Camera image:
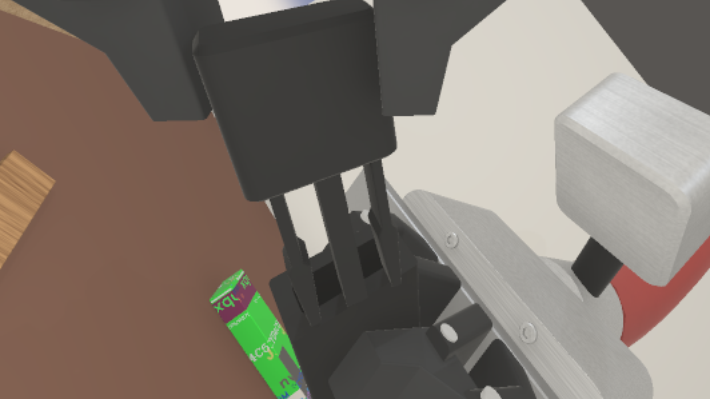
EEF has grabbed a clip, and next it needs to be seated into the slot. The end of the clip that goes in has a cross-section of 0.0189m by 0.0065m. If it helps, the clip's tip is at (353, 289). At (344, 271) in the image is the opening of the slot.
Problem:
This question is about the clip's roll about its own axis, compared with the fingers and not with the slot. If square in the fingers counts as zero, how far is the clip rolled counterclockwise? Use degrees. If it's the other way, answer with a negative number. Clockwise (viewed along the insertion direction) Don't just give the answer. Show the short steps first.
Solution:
Across its tip, its midline runs from (307, 311) to (395, 270)
Square in the fingers, that would run from (307, 293) to (399, 286)
So it's rolled about 25° counterclockwise
Final answer: +25
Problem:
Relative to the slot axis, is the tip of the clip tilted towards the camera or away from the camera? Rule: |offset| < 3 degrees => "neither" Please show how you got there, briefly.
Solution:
Tip at (353, 289)
50 mm back along its center line: (292, 41)
If it were straight, that would be at (309, 59)
The difference has a component of 23.7 px away from the camera
At about 3.8 px/mm, that's 23.7 / 3.8 = 6.2 mm
Its tail end leans asin(6.2 / 50) = 7° that way, so its tip points towards the camera
Final answer: Towards
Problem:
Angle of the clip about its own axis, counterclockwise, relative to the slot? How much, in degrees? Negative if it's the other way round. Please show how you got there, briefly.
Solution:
Across its tip, its midline runs from (307, 311) to (395, 270)
Matched to the slot, that would run from (309, 316) to (393, 265)
So it's rolled about 8° clockwise
Final answer: -8
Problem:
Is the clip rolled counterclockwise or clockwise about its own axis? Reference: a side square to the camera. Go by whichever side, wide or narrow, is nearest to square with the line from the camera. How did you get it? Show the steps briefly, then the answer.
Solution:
Across its tip, its midline runs from (307, 311) to (395, 270)
Square to the camera, that would run from (306, 307) to (397, 273)
So it's rolled about 5° counterclockwise
Final answer: Counterclockwise
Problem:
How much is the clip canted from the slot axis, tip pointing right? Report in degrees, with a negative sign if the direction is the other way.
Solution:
+2
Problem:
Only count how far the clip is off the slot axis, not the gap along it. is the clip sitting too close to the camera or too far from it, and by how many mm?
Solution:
too close to the camera, 5.2 mm
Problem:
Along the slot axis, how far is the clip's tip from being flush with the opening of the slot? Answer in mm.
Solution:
1.7 mm
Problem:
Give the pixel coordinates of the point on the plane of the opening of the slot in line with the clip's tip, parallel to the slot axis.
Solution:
(354, 295)
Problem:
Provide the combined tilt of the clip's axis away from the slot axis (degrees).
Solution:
7
